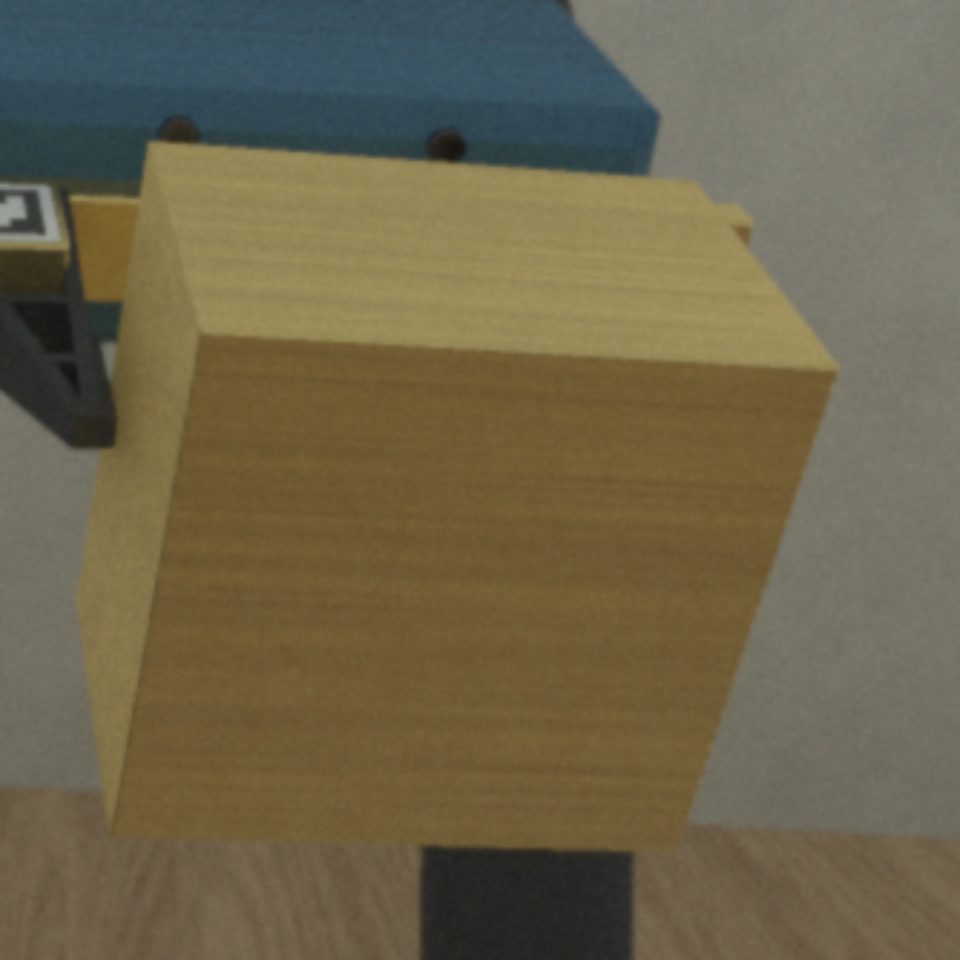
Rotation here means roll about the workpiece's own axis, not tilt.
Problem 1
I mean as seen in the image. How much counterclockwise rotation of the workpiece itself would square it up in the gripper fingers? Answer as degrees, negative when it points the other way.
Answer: 2
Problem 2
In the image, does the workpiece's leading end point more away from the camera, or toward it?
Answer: toward
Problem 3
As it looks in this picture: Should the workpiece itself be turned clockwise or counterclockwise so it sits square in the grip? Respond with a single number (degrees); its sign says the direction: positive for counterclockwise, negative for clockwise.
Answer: 2
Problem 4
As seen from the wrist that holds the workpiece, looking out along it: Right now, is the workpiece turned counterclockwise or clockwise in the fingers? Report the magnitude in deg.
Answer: counterclockwise, 2°
